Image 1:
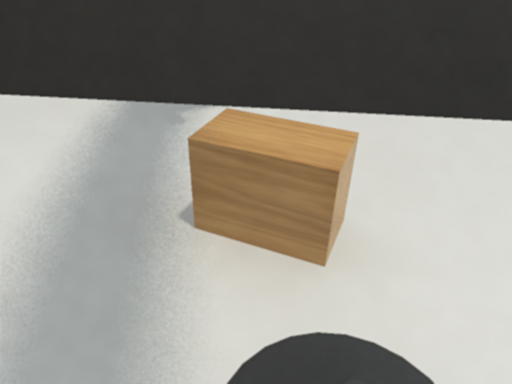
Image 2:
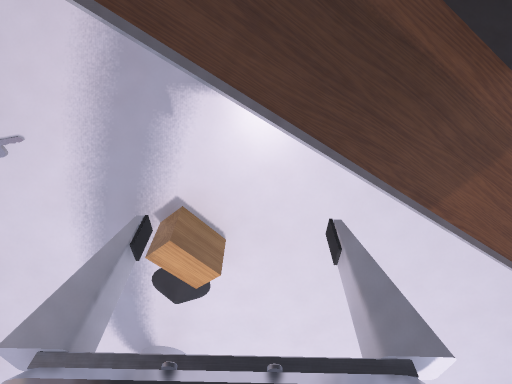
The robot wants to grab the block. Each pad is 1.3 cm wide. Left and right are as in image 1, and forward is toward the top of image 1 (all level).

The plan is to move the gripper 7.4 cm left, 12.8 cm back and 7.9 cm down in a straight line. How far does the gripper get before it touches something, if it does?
About 15.1 cm
